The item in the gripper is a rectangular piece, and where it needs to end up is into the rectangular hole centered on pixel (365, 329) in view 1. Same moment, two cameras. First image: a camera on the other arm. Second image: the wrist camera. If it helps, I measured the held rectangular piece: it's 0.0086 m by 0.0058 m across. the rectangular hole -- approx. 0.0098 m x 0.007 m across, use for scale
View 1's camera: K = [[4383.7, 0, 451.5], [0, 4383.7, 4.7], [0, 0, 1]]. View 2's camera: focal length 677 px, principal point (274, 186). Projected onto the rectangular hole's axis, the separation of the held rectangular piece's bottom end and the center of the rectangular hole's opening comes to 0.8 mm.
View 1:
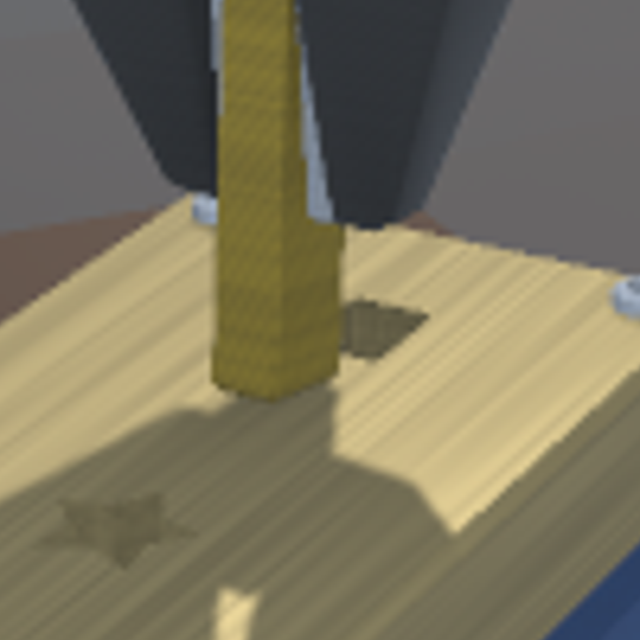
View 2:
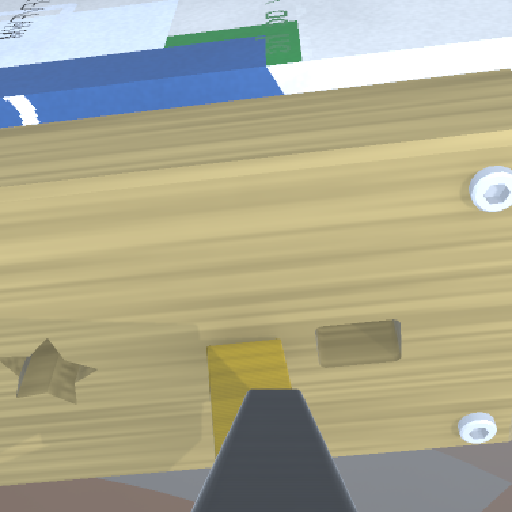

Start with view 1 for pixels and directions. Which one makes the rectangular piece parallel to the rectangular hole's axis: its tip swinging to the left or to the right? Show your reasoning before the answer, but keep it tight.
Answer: Tip at (275, 385)
20 mm back along its center line: (284, 122)
If it were straight, that would be at (275, 134)
The difference has a component of 8.0 px to the right
At about 13.78 px/mm, that's 8.0 / 13.78 = 0.6 mm
Its tail end leans asin(0.6 / 20) = 2° that way, so its tip points to the left
So: right
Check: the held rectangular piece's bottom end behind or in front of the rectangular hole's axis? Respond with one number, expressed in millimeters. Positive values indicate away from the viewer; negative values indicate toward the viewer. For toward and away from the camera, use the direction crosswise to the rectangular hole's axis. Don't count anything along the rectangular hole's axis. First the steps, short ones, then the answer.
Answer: View 1: tip at (275, 385), rectangular hole at (365, 329)
View 2: tip at (244, 357), rectangular hole at (358, 344)
Let g be the gap along the axis, d the offset away from view 1's camera, and s the offset to the right in view 1
s ≈ -6.7 mm
In view 1 it looks -4.2 mm out along the axis: 0.91 g + 0.42 d = -4.2
In view 2 it looks -13.4 mm across the axis (right is positive): 0.91 d + 0.42 s = -13.4
Solving: g = 0.8 mm, d = -11.6 mm
So: -11.6
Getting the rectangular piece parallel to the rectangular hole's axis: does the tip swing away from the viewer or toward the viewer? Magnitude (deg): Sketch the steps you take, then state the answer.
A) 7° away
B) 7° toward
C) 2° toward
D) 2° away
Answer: If it were straight, the rectangular piece would be seen about 65° from end-on
It's seen about 72° from end-on
Its tail end leans 72 - 65 = 7° away from the viewer, so its tip points toward the viewer
So: A
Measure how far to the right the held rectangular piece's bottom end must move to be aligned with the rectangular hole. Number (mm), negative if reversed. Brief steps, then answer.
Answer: Tip at (275, 385), rectangular hole at (365, 329)
Gap along the axis ≈ 0.8 mm
Pushed straight in, it lands at (275, 394)
Its miss has a component of 89.2 px to the left
Scale that way ≈ 13.3 px/mm
Offset = 89.2 / 13.3 = 6.7 mm
So: 6.7
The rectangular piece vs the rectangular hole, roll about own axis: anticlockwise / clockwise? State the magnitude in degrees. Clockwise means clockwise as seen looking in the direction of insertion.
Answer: 7° clockwise
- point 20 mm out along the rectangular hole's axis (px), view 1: (367, 86)
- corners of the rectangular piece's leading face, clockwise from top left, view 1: (216, 390), (279, 366), (334, 379), (272, 404)
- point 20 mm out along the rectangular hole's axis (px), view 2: (384, 508)
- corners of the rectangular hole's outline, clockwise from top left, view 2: (314, 327), (400, 318), (401, 360), (319, 368)
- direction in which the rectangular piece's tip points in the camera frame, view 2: [-0.14, -0.51, 0.85]
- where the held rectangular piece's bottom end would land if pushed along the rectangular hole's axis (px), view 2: (244, 352)
